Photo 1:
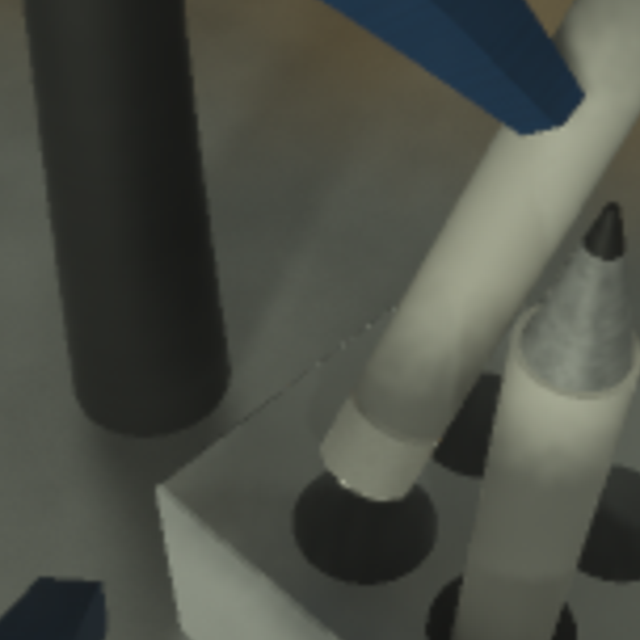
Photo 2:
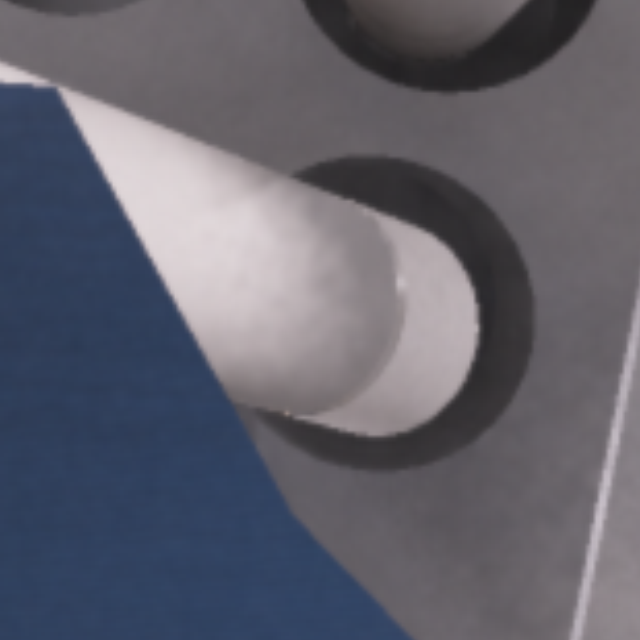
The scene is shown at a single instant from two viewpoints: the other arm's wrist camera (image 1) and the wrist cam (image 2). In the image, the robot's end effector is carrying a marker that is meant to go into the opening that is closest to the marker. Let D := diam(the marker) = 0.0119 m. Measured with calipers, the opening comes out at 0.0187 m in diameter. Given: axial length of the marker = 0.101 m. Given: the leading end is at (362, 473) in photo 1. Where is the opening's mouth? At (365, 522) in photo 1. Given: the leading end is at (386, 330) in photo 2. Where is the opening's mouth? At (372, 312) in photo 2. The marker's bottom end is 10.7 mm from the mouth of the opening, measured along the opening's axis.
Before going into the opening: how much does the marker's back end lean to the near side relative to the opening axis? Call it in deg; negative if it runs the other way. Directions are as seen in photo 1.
-22
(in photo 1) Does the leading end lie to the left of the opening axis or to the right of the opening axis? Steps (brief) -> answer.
Leading end at (362, 473), opening at (365, 522)
Gap along the axis ≈ 10.7 mm
Pushed straight in, it lands at (359, 522)
Its miss has a component of 6.0 px left
Scale that way ≈ 7.83 px/mm
Offset = 6.0 / 7.83 = 0.8 mm
=> Left
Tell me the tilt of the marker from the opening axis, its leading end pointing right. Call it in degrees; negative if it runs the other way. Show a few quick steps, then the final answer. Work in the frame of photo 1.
Leading end at (362, 473)
50 mm back along its center line: (573, 113)
If it were straight, that would be at (383, 144)
The difference has a component of 201.0 px right
At about 10.32 px/mm, that's 201.0 / 10.32 = 19.5 mm
Its back end leans asin(19.5 / 50) = 23° that way, so its leading end points left
=> -23
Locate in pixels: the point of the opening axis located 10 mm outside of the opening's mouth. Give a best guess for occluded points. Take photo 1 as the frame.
(368, 475)
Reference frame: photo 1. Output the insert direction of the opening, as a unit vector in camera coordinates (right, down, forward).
[-0.06, 0.55, 0.83]
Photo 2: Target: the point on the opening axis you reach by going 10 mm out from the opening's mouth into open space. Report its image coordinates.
(376, 318)
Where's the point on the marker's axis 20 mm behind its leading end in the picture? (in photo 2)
(196, 267)
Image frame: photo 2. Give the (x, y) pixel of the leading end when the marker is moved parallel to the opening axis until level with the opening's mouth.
(380, 322)
